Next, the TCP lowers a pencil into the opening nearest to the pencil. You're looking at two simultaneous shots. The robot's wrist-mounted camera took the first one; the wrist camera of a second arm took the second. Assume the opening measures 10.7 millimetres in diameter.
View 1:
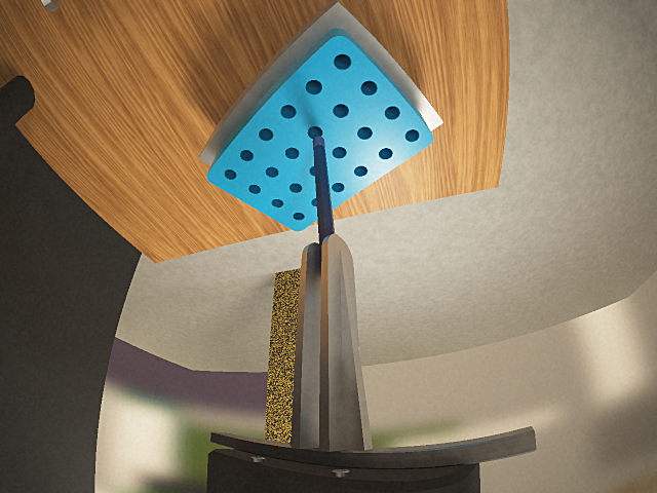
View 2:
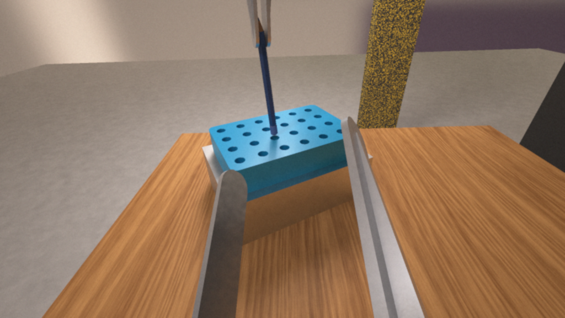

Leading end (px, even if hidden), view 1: (318, 140)
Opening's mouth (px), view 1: (315, 132)
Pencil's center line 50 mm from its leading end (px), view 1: (322, 182)
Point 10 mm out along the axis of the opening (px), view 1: (314, 140)
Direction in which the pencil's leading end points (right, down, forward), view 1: [-0.07, -0.78, 0.62]
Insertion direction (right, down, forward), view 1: [-0.01, -0.81, 0.59]
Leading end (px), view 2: (274, 133)
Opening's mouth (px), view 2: (274, 137)
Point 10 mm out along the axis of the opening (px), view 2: (274, 130)
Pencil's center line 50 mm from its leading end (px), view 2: (268, 93)
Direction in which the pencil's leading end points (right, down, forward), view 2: [0.10, 0.83, 0.55]
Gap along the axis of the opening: 1.9 mm
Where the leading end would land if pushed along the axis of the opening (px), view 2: (274, 135)
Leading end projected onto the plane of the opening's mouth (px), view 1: (318, 139)
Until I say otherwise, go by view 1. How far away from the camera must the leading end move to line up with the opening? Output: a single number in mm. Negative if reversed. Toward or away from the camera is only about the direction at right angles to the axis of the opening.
-5.4
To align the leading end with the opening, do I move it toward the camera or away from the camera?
Toward
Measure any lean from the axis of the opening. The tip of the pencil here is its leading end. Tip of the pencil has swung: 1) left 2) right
1
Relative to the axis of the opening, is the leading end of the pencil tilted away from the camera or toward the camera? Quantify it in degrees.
Away, 2.5°
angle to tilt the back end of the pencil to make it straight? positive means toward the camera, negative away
-2.5°
